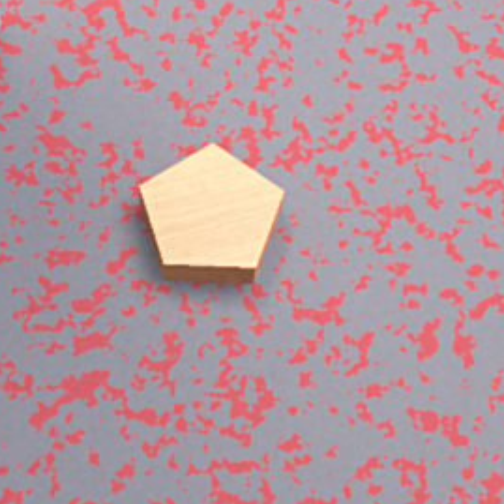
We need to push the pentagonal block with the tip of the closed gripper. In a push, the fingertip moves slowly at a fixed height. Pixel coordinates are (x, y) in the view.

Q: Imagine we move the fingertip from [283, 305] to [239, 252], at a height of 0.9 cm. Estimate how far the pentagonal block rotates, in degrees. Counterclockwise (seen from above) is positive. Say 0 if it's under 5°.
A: 0
